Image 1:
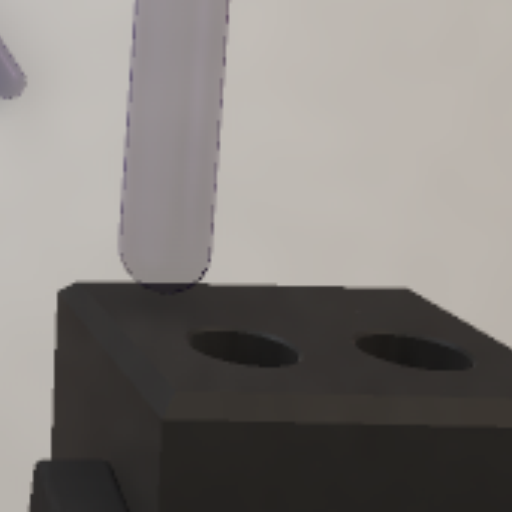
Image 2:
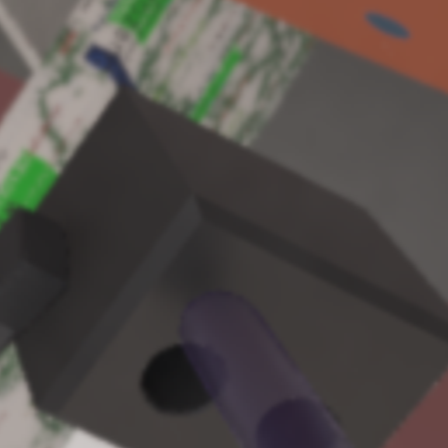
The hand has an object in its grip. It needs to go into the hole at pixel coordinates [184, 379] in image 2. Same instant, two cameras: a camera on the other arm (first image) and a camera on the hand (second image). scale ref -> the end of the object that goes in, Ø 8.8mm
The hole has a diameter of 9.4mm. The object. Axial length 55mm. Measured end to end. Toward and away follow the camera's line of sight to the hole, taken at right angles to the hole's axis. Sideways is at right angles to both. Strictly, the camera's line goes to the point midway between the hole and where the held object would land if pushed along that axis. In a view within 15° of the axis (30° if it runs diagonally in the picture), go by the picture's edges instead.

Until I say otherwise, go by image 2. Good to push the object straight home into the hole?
Not yet. Move the object 6 mm left and 9 mm farther from the camera. Then slide it straight in.
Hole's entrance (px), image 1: [242, 345]
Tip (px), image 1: [161, 290]
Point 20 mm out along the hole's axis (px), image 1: [253, 131]
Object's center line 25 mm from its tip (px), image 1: [178, 42]
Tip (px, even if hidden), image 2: [207, 310]
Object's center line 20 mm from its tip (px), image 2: [283, 427]
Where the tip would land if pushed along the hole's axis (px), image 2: [202, 300]
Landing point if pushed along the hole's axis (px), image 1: [160, 309]
